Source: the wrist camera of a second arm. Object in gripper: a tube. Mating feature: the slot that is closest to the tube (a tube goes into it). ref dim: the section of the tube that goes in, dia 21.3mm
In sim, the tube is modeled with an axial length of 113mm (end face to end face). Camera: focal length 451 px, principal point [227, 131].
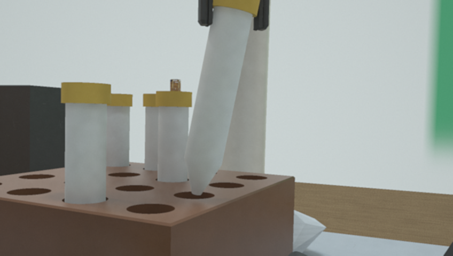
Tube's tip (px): [196, 193]
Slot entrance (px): [194, 195]
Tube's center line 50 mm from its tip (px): [214, 106]
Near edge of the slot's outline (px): [194, 199]
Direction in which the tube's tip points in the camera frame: [-0.20, 0.97, 0.12]
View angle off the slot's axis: 79.4°
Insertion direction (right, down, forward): [-0.02, 1.00, 0.04]
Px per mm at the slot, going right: 1.7
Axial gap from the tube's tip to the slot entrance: 2.8 mm
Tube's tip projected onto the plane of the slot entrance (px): [196, 198]
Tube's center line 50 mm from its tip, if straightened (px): [198, 104]
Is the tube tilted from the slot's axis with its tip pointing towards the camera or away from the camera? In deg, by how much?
Away, 5.3°
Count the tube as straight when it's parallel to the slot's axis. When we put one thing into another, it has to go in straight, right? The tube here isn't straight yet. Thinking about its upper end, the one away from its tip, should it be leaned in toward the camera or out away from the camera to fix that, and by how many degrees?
Out away from the camera, 5.3 degrees.
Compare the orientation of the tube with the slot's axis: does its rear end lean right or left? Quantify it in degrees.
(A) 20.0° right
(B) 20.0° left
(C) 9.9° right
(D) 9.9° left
C
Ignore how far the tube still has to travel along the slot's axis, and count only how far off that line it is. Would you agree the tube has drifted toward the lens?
Yes
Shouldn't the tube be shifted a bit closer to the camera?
No
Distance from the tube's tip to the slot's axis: 10.6 mm
